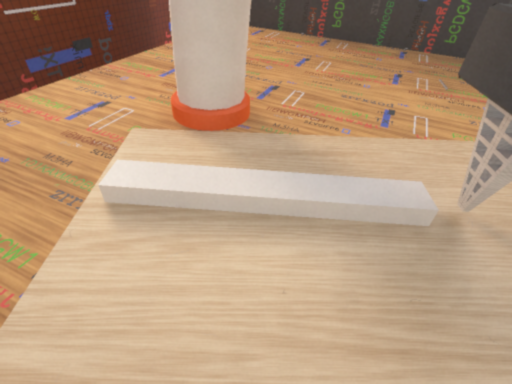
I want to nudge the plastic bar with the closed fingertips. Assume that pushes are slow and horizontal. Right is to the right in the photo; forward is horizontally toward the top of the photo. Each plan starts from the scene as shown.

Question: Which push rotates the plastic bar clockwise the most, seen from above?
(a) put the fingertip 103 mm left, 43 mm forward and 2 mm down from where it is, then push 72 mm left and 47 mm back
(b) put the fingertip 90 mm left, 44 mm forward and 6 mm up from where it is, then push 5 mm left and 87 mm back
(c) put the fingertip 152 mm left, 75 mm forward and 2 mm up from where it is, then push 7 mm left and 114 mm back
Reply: (b)

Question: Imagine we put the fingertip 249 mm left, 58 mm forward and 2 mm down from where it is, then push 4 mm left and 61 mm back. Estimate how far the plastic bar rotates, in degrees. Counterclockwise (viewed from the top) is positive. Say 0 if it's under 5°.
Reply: 15

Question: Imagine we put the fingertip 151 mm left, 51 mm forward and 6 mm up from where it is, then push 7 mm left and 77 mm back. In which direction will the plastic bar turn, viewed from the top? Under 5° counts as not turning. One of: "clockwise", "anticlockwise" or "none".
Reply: anticlockwise
